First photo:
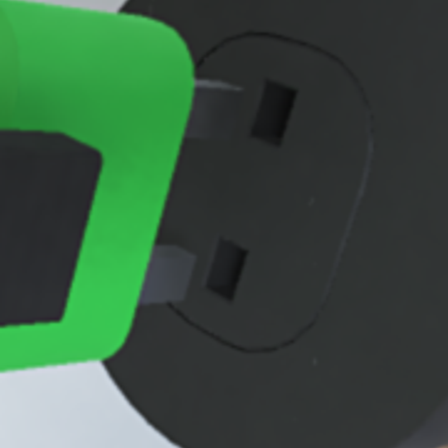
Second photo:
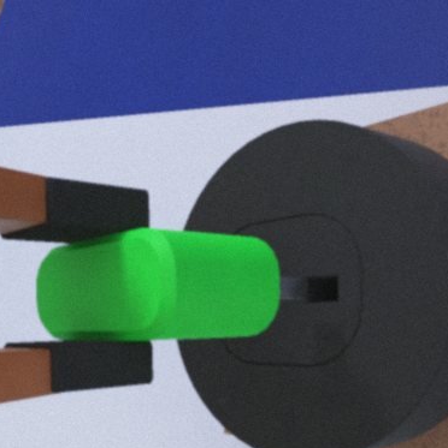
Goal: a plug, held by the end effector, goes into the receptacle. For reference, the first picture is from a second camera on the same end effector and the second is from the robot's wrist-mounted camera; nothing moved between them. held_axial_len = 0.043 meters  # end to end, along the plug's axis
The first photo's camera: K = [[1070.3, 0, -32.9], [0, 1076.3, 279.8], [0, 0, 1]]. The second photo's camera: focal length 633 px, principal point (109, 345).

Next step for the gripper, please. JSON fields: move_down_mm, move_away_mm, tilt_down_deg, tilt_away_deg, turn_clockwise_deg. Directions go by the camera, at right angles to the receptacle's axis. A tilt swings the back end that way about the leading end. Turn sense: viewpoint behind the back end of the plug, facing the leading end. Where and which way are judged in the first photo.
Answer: {"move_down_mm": -0.1, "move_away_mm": 0.1, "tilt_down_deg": 0, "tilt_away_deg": 0, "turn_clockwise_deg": 0}

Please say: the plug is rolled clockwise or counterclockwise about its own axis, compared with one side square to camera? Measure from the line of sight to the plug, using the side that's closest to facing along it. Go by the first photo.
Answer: Clockwise
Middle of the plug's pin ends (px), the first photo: (204, 193)
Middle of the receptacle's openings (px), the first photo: (247, 193)
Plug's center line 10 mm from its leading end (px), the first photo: (149, 193)
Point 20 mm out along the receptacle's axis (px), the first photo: (140, 193)
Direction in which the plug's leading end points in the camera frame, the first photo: [0.81, -0.05, 0.59]
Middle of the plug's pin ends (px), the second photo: (253, 291)
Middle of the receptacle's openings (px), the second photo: (279, 292)
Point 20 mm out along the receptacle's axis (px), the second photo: (216, 291)
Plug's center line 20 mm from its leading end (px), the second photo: (186, 290)
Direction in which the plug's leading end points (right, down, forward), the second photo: [0.81, -0.04, 0.59]
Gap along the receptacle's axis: 8.5 mm
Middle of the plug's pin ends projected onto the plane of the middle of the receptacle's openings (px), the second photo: (279, 292)
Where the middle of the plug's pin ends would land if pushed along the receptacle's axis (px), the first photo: (247, 194)

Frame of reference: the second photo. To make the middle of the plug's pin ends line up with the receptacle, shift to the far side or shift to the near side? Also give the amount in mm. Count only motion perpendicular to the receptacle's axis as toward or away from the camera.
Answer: 0.0 mm

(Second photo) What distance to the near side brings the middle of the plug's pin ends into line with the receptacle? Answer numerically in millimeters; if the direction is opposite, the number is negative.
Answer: 0.0
